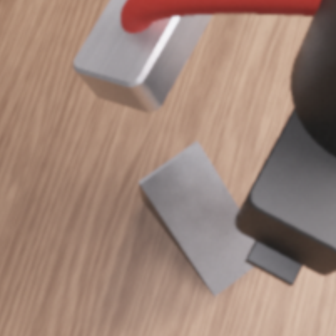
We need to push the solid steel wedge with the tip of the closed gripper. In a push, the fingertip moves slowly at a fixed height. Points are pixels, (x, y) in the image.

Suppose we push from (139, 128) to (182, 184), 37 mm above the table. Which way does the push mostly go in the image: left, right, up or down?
down

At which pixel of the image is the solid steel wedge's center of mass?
(194, 208)

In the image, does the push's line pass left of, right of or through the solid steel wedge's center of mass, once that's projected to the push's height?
Through it

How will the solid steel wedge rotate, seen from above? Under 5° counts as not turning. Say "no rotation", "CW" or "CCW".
no rotation
